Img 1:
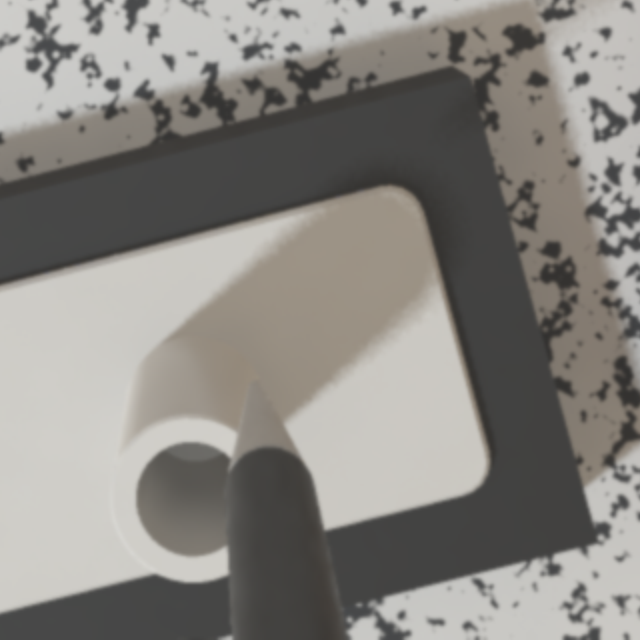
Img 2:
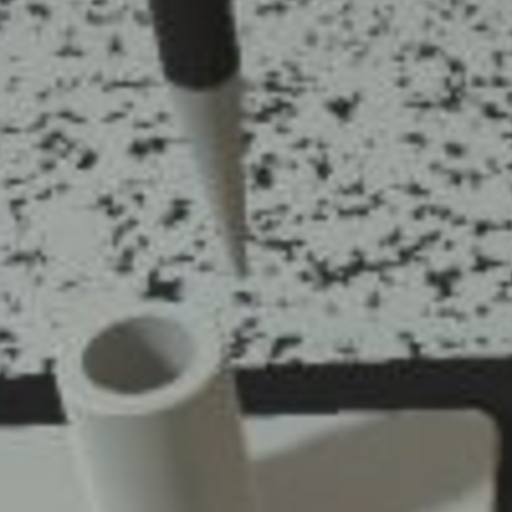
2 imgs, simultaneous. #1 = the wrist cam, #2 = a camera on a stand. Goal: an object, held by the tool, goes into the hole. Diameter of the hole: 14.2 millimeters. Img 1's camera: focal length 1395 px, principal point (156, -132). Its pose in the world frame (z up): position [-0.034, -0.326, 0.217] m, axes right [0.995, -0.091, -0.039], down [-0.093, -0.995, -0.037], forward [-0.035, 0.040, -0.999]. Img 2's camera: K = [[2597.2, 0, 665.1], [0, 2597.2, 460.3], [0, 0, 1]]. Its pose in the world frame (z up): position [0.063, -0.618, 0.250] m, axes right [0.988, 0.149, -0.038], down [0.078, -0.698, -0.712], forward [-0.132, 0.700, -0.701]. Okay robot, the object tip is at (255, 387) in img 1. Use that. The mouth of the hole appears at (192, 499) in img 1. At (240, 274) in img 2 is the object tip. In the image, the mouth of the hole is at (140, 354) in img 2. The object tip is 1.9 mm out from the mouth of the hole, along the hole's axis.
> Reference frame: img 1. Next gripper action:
Move the object 8.2 mm to the left and 14.3 mm further from the camera. Then slide it straight in.
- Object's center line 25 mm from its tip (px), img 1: (266, 466)
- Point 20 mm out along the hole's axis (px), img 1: (189, 574)
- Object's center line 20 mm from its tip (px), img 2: (216, 146)
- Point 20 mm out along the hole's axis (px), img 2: (108, 226)
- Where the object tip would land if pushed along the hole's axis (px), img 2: (242, 285)
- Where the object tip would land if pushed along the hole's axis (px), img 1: (255, 382)
